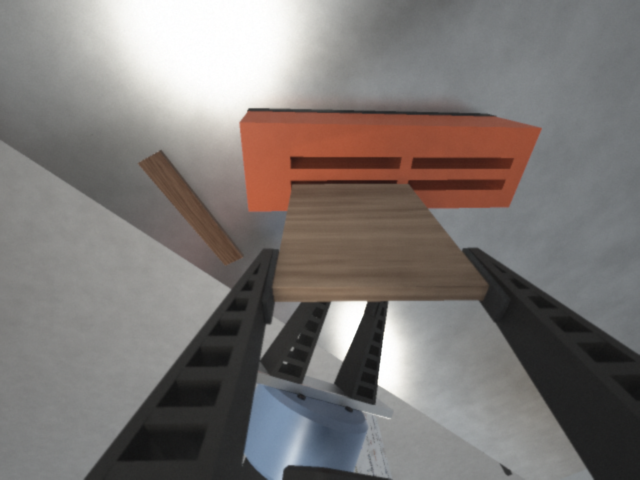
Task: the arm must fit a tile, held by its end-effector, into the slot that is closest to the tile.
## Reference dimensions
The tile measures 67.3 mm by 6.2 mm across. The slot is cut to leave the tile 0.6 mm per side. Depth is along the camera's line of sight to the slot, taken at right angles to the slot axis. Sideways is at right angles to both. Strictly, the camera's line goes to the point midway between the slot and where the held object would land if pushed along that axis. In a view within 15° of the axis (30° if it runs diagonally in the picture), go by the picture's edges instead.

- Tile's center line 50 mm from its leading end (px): (362, 231)
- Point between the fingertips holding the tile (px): (369, 258)
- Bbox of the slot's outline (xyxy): [290, 179, 397, 191]
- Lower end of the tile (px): (350, 189)
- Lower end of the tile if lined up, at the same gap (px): (349, 194)
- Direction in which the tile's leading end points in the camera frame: [-0.01, -0.52, 0.85]
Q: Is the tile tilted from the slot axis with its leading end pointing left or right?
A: Right
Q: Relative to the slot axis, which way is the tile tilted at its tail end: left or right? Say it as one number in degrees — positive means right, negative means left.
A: -5
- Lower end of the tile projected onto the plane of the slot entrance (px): (345, 180)
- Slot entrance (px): (344, 185)
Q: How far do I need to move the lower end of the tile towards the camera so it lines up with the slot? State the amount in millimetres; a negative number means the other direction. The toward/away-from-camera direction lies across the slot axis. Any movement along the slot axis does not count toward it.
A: -3.1
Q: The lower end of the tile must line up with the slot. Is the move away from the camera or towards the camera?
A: Away
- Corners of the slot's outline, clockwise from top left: (290, 180), (397, 179), (395, 190), (290, 191)
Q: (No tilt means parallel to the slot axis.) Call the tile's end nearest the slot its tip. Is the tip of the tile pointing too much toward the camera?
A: No
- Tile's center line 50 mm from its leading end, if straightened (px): (373, 231)
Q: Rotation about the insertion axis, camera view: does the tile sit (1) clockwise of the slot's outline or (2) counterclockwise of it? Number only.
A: 2
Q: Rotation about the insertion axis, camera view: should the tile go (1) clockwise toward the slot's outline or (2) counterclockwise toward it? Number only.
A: 1
